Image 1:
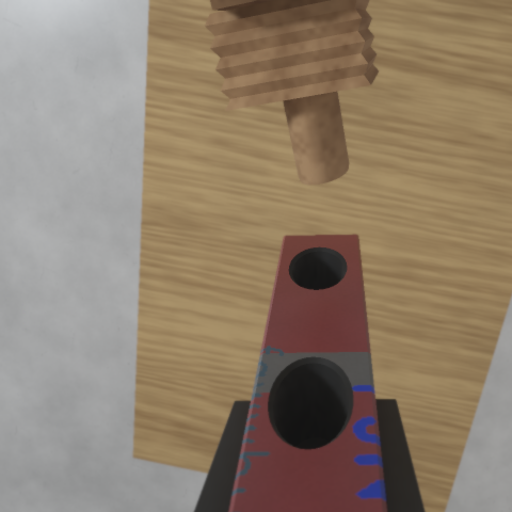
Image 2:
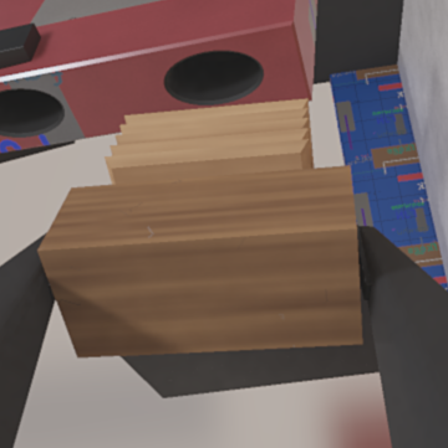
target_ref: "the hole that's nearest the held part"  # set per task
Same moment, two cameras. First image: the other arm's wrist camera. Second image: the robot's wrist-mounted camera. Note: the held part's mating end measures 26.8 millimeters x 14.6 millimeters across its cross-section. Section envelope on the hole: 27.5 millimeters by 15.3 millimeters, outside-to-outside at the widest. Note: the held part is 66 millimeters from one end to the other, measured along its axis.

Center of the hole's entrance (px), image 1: (318, 266)
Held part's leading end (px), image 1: (324, 173)
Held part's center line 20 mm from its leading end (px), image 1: (311, 100)
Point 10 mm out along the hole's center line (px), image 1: (317, 235)
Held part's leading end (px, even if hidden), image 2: (235, 134)
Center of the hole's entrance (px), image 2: (213, 78)
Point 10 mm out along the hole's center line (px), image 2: (208, 98)
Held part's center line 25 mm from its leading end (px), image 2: (226, 184)
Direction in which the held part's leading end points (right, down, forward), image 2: [0.06, -0.58, 0.81]
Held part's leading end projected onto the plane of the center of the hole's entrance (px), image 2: (244, 80)
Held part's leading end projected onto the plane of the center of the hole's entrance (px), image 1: (326, 254)
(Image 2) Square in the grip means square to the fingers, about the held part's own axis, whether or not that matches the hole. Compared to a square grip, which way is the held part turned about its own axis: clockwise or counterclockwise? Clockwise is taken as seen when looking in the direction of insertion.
Counterclockwise
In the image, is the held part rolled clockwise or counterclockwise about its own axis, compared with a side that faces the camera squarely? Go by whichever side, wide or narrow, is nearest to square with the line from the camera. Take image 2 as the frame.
Counterclockwise
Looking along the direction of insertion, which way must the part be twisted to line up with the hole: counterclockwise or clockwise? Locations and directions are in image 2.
counterclockwise
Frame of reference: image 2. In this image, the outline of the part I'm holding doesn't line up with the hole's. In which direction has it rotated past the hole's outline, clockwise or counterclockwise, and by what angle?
Clockwise, 7°.
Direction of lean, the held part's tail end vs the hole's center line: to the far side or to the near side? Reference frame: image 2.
Near side
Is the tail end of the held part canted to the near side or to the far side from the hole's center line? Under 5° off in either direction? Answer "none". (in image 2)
Near side
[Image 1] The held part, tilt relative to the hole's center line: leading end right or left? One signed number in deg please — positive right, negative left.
9
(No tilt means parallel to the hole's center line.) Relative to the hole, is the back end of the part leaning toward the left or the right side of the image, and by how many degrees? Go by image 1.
Toward the left side, 9 degrees
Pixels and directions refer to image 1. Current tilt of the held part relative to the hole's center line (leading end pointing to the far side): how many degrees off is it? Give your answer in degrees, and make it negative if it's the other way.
-4
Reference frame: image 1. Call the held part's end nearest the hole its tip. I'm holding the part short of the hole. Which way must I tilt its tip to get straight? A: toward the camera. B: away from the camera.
B
